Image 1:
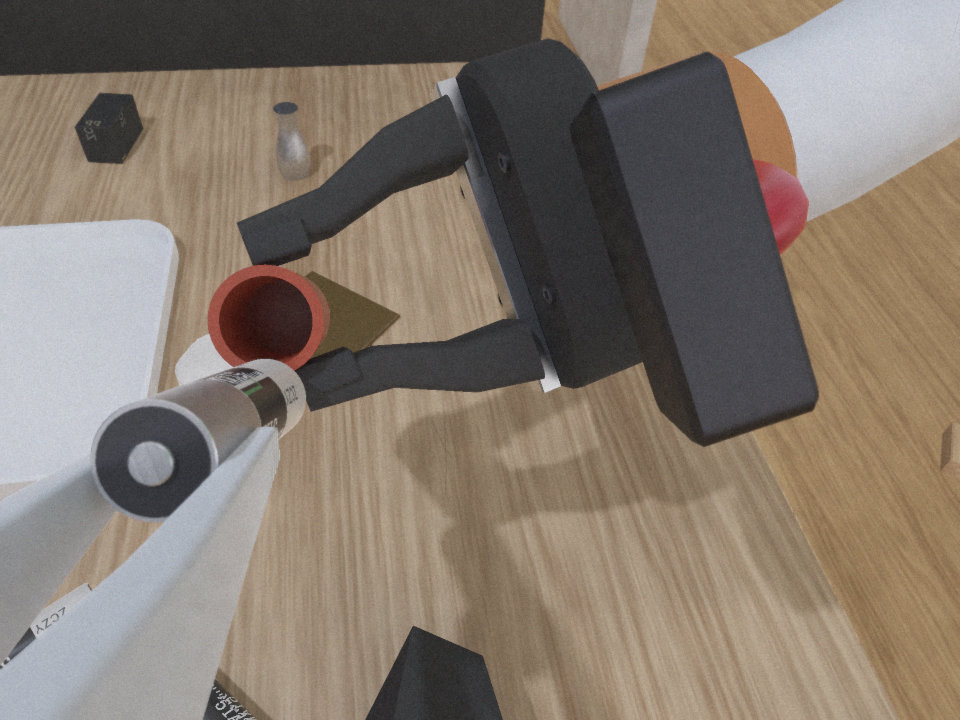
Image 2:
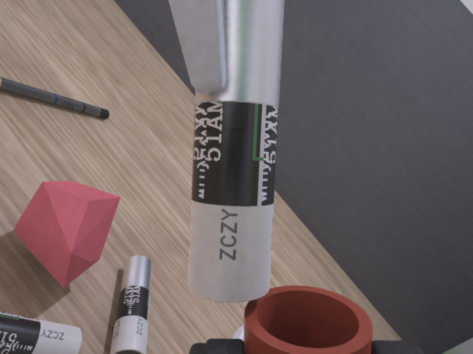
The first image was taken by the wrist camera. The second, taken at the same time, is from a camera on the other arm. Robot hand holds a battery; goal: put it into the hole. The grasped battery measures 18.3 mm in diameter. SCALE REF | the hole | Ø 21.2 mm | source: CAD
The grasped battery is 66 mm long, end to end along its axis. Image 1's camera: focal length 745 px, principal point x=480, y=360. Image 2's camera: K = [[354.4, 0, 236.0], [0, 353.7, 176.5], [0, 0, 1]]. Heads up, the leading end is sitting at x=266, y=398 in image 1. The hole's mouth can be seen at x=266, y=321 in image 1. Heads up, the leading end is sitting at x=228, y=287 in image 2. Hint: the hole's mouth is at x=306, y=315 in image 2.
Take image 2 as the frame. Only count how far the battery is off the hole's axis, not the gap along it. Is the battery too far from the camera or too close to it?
Too far from the camera, by 4.3 mm.

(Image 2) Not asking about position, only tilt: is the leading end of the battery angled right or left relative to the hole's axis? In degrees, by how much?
Left, 1°

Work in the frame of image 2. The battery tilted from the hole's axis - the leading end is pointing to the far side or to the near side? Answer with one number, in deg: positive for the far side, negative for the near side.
-7

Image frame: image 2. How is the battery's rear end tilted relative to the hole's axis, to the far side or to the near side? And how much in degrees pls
Far side, 7°
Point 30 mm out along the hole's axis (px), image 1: x=247, y=326
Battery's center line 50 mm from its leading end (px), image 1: x=189, y=441
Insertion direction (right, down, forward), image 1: [-0.16, -0.08, 0.98]
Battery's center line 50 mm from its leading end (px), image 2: x=238, y=62
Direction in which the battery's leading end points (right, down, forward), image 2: [-0.05, 1.00, 0.06]
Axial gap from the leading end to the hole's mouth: 3.2 mm
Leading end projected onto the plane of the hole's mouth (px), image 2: x=228, y=299
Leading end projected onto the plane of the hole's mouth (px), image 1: x=268, y=396

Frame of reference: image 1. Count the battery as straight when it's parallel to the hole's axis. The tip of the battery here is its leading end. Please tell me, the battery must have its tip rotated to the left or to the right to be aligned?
To the left.

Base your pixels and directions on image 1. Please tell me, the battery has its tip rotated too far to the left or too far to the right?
Too far to the right.
